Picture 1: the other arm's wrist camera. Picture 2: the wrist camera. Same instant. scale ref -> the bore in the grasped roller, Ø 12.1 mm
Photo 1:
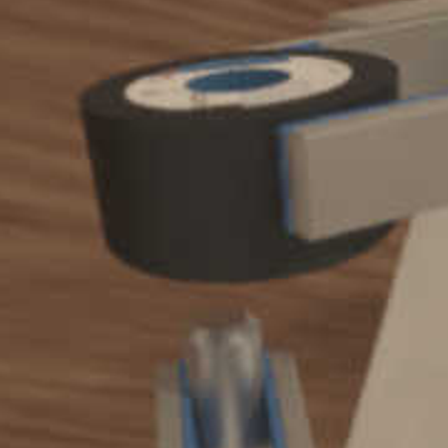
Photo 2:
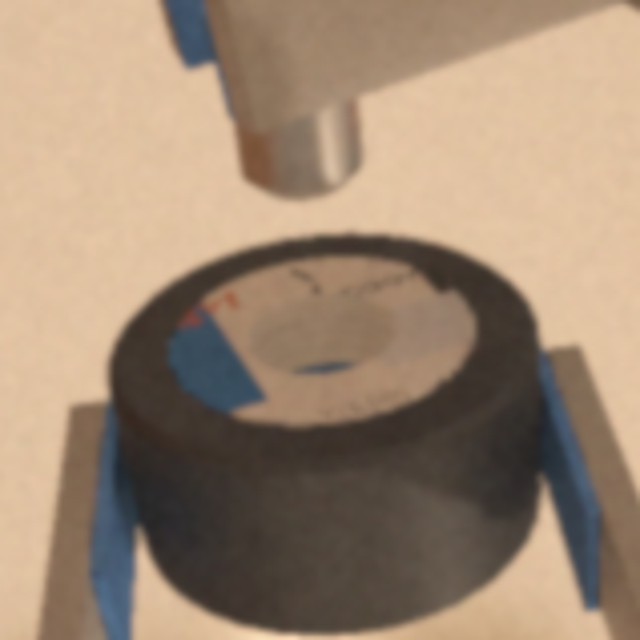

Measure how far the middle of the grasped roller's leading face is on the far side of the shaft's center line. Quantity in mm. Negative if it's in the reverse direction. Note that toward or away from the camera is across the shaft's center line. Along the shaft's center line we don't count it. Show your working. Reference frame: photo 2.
Photo 2: leading end at [321, 332], shaft at [304, 180]
Photo 1: leading end at [251, 225], shaft at [219, 317]
Let g be the gap along the axis, d the offset away from photo 2's camera, and s the offset to the right in photo 2
s ≈ 0.0 mm
In photo 2 it looks 12.2 mm out along the axis: 0.9 g - 0.44 d = 12.2
In photo 1 it looks 5.1 mm across the axis (right is positive): -0.95 d + 0.31 s = 5.1
Solving: g = 10.9 mm, d = -5.4 mm
Answer: -5.4
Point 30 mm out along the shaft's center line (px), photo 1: [189, 67]
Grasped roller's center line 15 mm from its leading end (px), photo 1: [239, 97]
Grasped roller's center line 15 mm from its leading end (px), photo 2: [339, 477]
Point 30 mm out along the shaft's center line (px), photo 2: [339, 475]
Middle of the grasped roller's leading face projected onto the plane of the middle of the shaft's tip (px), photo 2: [307, 212]
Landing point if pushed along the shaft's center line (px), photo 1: [258, 307]
